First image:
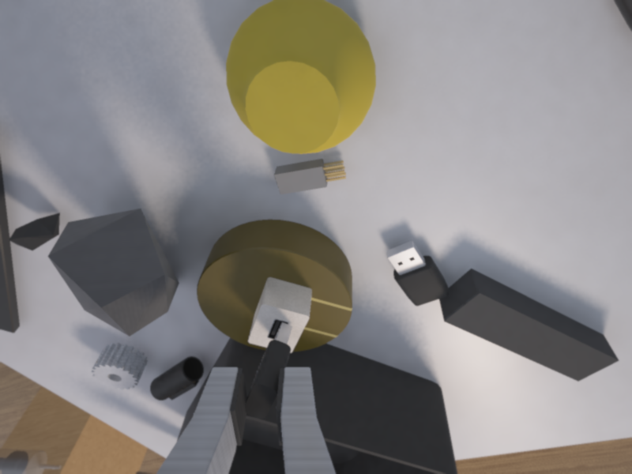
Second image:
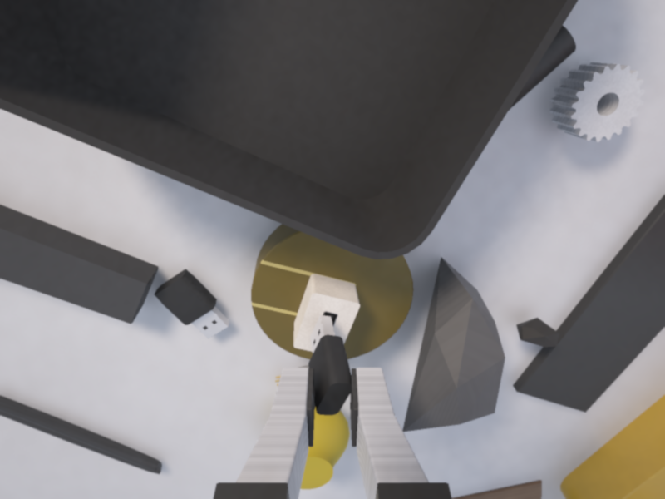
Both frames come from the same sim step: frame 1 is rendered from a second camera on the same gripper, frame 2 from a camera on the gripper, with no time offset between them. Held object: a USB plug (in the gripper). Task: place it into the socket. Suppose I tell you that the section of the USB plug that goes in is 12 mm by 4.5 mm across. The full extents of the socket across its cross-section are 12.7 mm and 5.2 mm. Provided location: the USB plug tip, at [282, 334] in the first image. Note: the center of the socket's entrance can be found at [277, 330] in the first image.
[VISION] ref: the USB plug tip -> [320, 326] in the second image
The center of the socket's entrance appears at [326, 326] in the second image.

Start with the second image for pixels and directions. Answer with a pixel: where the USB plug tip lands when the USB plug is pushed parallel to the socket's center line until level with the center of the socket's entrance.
[320, 324]

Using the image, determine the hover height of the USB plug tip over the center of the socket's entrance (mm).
1.1 mm

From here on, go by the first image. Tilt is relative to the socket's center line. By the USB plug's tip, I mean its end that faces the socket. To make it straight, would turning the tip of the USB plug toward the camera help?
Yes

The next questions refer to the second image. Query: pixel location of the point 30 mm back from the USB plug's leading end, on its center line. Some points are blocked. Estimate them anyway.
[333, 394]

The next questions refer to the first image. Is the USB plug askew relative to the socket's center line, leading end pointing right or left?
Right

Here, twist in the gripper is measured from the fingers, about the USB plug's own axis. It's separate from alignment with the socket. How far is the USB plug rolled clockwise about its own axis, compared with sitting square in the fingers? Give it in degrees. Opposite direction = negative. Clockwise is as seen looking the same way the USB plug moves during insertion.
20

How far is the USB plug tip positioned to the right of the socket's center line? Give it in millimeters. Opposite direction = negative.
2.4

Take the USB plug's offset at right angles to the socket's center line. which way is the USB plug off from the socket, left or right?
right

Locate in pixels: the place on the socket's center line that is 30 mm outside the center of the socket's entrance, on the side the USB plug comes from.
[264, 402]

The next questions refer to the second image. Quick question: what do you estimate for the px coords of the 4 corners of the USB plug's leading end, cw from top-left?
[319, 314], [331, 316], [320, 337], [309, 336]

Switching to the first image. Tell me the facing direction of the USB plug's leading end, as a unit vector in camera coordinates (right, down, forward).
[0.16, -0.49, 0.86]

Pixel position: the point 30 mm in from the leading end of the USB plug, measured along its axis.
[261, 397]

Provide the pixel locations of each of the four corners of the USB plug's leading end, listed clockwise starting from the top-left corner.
[282, 321], [292, 325], [283, 345], [273, 341]

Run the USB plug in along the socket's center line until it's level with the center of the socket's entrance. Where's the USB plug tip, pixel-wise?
[283, 331]

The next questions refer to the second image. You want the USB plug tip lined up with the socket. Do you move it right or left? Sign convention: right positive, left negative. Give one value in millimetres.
2.2

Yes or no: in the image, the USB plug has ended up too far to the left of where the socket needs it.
Yes

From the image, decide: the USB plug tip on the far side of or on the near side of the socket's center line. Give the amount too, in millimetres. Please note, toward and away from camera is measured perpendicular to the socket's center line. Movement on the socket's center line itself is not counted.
Near side, 0.9 mm

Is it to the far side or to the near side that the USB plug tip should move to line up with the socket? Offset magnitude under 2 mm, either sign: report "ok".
ok
